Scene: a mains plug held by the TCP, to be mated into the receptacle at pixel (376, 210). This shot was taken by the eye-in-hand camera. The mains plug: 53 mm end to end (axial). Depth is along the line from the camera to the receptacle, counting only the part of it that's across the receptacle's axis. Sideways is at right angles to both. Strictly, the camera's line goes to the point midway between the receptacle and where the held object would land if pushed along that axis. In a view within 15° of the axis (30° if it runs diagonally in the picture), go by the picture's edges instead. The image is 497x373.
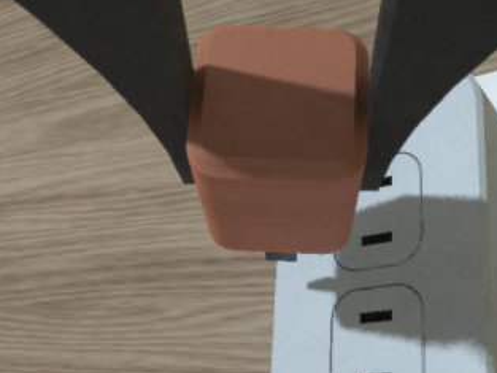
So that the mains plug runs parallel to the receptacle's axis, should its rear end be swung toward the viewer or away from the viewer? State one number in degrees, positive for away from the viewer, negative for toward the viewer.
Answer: 25.1

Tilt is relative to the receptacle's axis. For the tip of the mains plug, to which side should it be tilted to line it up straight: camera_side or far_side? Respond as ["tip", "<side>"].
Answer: ["tip", "camera_side"]

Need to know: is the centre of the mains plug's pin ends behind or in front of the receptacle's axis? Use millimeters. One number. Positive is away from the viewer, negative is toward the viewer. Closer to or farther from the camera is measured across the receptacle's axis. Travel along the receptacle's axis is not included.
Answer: 9.0

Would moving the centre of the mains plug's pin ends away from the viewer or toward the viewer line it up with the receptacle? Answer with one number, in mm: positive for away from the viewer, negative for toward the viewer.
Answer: -9.0

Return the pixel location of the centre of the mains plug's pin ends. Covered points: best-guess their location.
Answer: [282, 229]

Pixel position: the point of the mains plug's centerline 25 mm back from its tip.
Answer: [281, 177]

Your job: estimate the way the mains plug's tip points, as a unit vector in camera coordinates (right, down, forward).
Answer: [0.01, 0.33, 0.94]

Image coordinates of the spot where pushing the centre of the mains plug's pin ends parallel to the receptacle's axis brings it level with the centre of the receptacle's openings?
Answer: [309, 246]

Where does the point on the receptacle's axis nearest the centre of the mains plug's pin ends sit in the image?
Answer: [352, 191]

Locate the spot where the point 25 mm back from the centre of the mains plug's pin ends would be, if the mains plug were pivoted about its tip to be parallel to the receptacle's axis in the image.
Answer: [209, 184]
